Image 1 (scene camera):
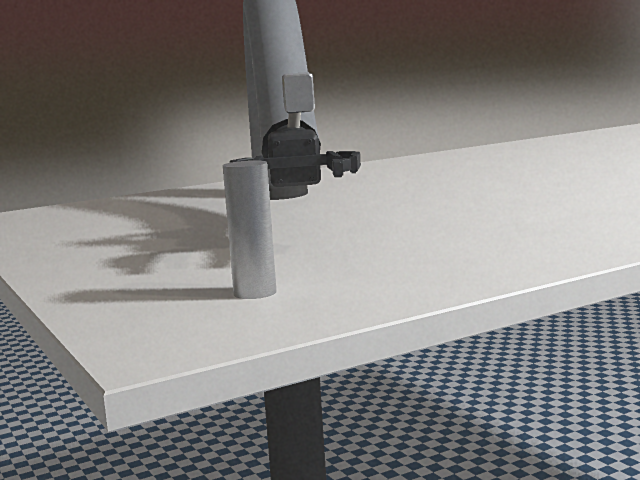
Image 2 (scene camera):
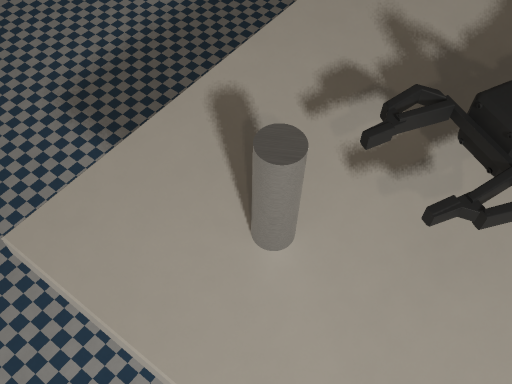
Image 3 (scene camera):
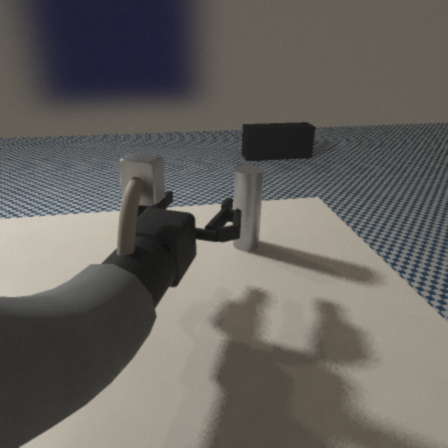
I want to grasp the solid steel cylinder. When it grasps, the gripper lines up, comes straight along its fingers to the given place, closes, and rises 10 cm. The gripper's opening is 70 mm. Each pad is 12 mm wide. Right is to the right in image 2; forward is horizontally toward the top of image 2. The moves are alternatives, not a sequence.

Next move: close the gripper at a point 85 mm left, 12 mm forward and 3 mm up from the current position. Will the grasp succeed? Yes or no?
Yes

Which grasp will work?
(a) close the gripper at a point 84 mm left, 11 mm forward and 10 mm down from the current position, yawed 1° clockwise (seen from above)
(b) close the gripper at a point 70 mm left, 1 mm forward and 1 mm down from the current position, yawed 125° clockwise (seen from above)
(a)

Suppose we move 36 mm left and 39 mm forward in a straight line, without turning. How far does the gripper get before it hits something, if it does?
All the way
